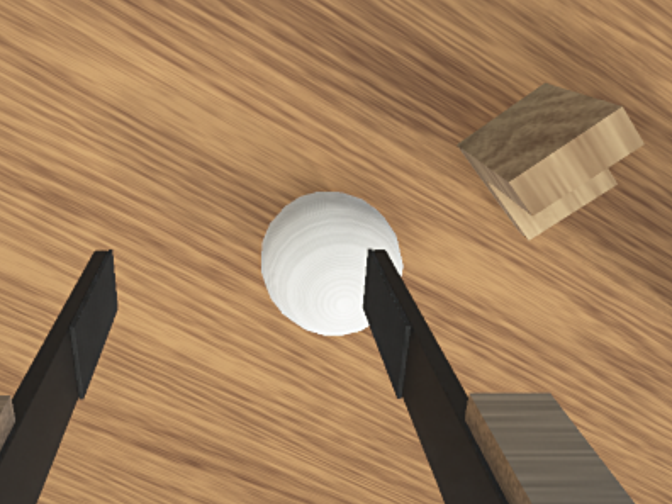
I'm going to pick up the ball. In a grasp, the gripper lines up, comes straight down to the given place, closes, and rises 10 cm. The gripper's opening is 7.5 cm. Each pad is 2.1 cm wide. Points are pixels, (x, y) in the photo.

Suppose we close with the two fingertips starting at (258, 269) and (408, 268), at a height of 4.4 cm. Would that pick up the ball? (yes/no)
yes
